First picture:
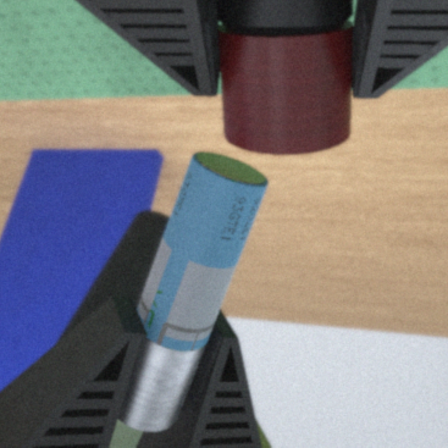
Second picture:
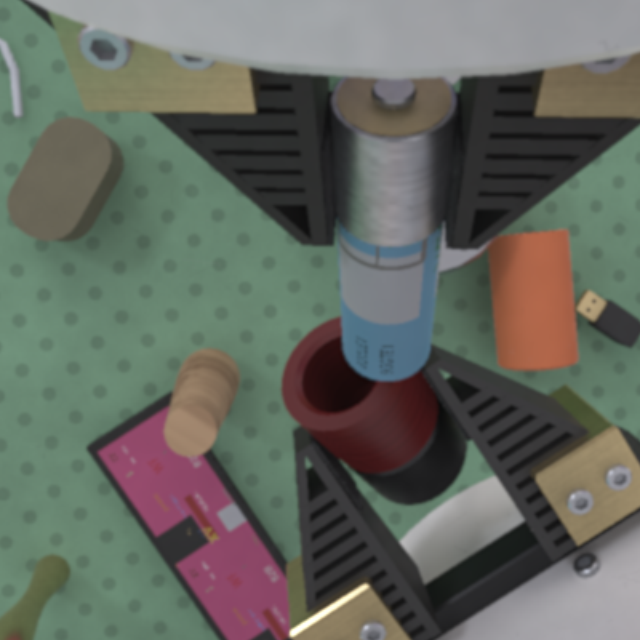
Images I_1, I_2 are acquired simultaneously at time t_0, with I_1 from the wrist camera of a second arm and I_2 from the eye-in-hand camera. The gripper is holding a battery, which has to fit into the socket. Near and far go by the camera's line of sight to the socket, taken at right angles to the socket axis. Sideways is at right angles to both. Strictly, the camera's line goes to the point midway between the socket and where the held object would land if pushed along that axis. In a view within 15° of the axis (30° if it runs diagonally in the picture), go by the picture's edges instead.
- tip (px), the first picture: (231,166)
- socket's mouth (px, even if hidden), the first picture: (286,131)
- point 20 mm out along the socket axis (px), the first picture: (288,229)
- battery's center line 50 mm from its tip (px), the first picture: (142,404)
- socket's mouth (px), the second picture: (338,370)
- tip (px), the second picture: (386,344)
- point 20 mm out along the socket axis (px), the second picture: (282,310)
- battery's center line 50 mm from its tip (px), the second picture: (393,97)
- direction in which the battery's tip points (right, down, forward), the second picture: [0.04, 0.61, 0.79]
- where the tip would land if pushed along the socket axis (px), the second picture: (397,358)
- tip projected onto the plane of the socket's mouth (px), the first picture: (230,142)
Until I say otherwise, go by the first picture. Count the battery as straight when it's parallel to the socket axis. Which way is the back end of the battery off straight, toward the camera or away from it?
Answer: Toward the camera, by 8°.
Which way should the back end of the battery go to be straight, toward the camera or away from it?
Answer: Away from the camera, by 8°.
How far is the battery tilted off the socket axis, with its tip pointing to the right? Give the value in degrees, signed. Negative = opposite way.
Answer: +22
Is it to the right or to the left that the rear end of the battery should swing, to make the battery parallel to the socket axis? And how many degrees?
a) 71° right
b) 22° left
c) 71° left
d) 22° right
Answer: d
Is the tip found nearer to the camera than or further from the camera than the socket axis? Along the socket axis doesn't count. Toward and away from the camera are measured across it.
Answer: nearer
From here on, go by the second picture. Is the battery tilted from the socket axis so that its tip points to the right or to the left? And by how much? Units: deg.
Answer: left, 20°
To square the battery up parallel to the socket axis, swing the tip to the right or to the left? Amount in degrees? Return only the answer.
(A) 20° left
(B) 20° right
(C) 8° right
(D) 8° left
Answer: B
